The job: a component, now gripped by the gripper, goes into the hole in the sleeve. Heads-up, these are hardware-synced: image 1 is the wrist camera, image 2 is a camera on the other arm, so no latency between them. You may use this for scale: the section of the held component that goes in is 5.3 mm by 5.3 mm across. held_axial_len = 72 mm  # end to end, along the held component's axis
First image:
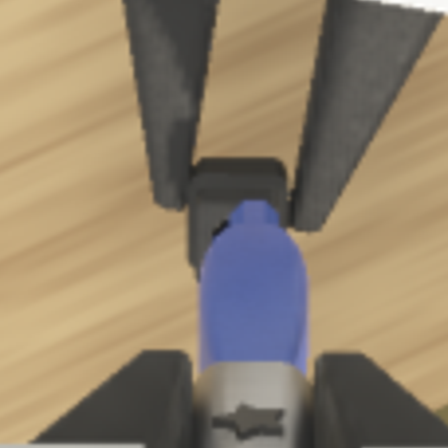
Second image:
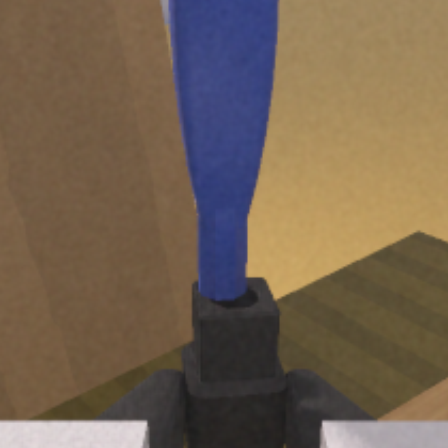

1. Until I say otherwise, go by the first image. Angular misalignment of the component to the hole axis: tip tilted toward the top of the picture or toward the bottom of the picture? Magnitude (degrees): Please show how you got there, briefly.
Tip at (254, 222)
50 mm back along its center line: (252, 397)
If it were straight, that would be at (252, 368)
The difference has a component of 28.6 px toward the bottom of the picture
At about 12.62 px/mm, that's 28.6 / 12.62 = 2.3 mm
Its tail end leans asin(2.3 / 50) = 3° that way, so its tip points toward the top of the picture
Answer: Up, 3°
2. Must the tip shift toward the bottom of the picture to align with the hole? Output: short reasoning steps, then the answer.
Tip at (254, 222), hole at (236, 244)
Gap along the axis ≈ 2.5 mm
Pushed straight in, it lands at (254, 217)
Its miss has a component of 26.7 px toward the top of the picture
Scale that way ≈ 8.52 px/mm
Offset = 26.7 / 8.52 = 3.1 mm
Answer: Yes
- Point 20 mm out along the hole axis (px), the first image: (233, 291)
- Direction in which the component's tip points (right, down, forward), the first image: [0.00, -0.29, 0.96]
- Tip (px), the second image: (222, 290)
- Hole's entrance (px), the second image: (234, 295)
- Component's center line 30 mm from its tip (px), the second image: (222, 6)
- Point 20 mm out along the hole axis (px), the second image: (237, 130)
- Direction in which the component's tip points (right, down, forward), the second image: [-0.01, 0.88, 0.47]
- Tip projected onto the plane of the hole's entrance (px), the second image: (221, 309)
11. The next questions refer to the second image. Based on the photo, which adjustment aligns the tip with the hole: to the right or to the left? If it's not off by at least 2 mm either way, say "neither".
neither
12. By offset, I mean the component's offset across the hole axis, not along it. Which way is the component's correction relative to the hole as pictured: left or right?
Right
